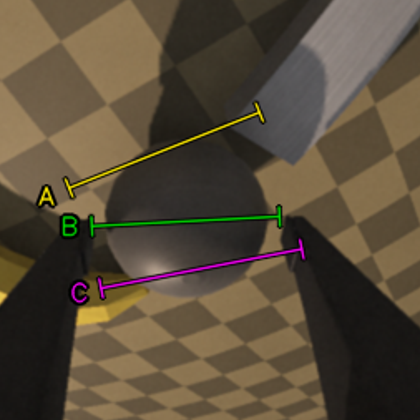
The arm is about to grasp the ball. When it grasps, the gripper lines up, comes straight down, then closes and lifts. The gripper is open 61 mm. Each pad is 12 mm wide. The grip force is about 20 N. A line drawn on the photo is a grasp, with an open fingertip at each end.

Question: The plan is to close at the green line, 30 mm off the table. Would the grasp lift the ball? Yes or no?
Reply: Yes
